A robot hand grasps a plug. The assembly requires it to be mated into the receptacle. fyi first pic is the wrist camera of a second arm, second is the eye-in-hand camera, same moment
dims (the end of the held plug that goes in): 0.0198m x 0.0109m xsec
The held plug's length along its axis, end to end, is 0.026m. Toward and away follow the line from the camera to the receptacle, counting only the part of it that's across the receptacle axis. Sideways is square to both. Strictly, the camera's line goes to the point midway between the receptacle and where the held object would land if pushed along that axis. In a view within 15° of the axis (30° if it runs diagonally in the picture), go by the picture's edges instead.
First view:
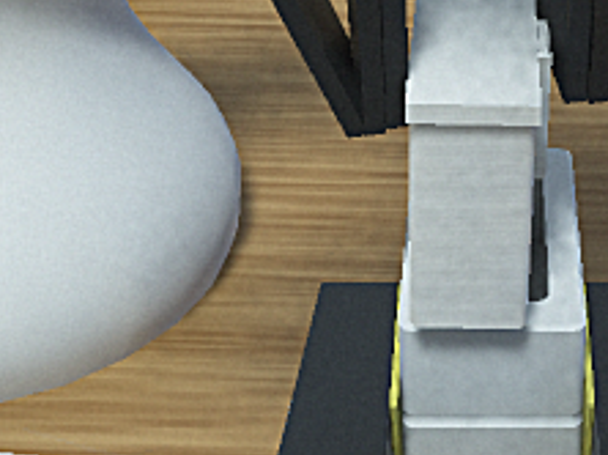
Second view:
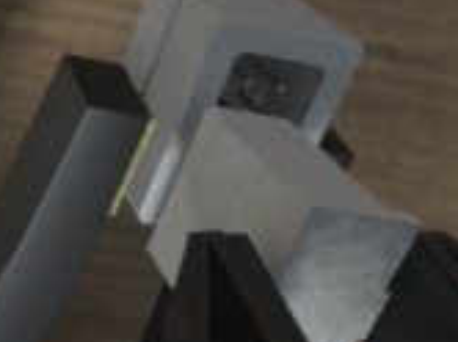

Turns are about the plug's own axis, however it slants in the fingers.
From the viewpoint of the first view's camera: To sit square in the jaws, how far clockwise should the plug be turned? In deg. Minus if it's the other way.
-11.5
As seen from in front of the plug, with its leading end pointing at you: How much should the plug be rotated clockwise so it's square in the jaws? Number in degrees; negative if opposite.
+11.5
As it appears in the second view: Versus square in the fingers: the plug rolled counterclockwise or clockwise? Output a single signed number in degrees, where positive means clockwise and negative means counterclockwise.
+11.5
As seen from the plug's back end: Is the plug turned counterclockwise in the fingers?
No
